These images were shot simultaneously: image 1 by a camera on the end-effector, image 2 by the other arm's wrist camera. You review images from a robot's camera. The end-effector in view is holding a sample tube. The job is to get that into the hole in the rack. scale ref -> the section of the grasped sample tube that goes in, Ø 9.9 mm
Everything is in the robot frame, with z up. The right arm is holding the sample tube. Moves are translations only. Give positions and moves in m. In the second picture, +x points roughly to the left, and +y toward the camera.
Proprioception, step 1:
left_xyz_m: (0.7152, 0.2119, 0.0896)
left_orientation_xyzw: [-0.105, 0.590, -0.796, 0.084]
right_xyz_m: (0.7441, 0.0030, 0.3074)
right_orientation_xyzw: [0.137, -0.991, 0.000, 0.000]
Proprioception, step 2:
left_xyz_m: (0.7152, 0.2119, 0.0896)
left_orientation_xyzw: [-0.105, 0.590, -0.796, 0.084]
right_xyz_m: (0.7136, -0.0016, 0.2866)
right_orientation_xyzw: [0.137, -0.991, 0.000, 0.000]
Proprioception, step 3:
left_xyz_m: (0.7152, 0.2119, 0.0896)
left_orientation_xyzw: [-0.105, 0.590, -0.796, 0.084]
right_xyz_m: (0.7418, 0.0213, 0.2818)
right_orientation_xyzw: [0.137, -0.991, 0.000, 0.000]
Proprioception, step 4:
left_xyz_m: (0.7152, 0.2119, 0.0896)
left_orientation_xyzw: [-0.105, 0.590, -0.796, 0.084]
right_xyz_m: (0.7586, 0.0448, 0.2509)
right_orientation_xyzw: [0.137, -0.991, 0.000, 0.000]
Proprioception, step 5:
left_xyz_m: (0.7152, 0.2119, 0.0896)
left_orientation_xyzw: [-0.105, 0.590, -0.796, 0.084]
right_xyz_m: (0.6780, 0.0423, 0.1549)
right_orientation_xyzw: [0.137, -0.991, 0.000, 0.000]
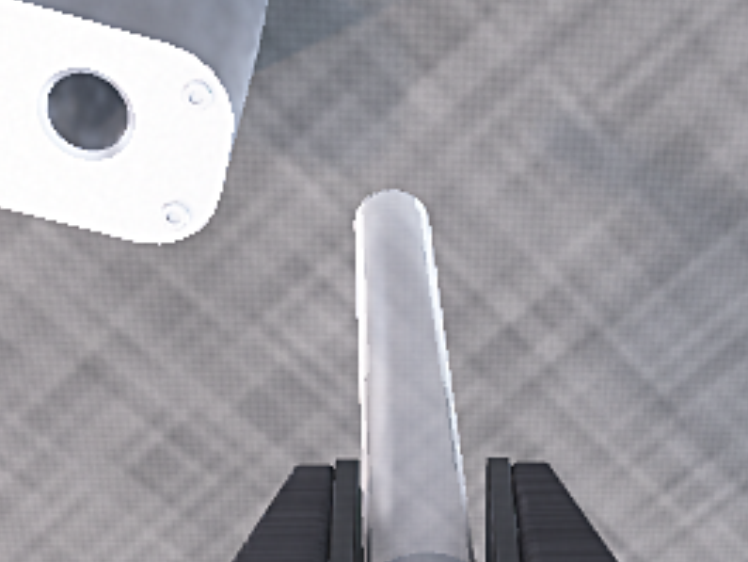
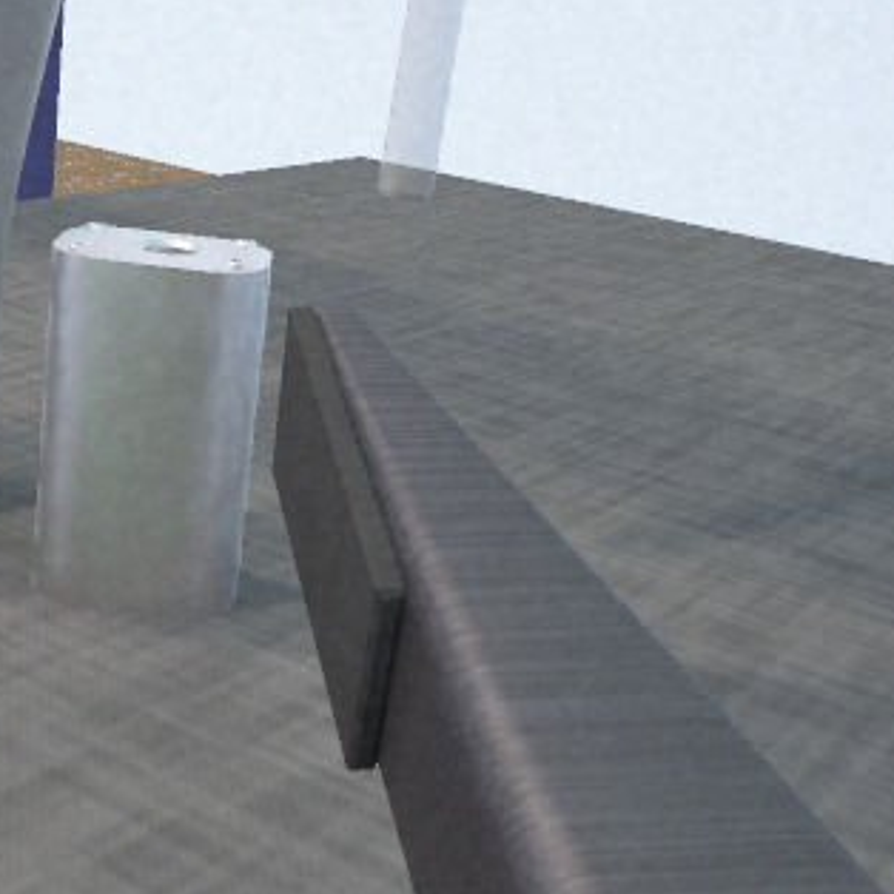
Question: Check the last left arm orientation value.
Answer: [-0.105, 0.590, -0.796, 0.084]
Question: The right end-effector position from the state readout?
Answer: (0.6780, 0.0423, 0.1549)
